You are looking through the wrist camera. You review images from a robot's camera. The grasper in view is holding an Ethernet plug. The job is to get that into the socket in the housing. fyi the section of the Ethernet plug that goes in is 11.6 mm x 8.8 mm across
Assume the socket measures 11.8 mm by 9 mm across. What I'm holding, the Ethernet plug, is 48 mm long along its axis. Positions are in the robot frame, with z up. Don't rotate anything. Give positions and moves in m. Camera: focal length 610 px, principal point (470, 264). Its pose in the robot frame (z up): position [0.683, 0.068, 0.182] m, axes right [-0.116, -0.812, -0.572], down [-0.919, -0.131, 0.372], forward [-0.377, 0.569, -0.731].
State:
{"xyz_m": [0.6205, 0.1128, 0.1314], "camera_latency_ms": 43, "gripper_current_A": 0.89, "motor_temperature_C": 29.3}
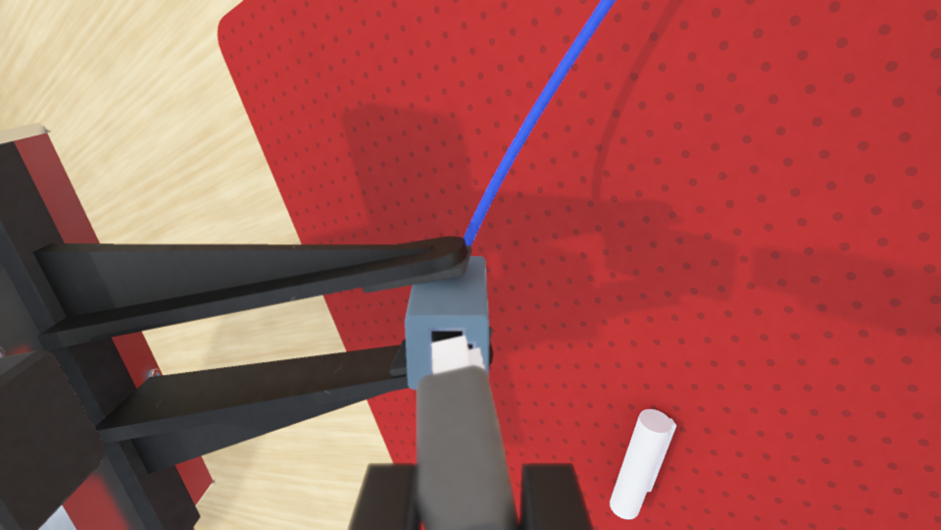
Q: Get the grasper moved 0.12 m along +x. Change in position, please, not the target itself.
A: [0.1200, 0.0000, 0.0000]
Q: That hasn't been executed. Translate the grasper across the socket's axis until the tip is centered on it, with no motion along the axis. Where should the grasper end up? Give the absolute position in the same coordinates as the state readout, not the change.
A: [0.6160, 0.1148, 0.1328]
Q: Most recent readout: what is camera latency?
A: 43 ms
